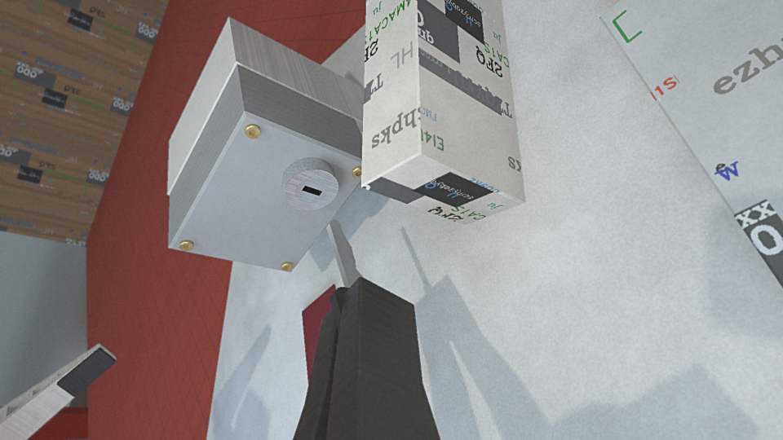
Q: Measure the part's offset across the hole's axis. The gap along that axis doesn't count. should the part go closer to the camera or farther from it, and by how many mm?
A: farther from the camera, 1.7 mm
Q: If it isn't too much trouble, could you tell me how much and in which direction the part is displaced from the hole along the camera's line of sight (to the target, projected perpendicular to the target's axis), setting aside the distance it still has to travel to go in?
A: 1.7 mm toward the camera
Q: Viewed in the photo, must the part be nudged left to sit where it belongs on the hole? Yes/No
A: Yes
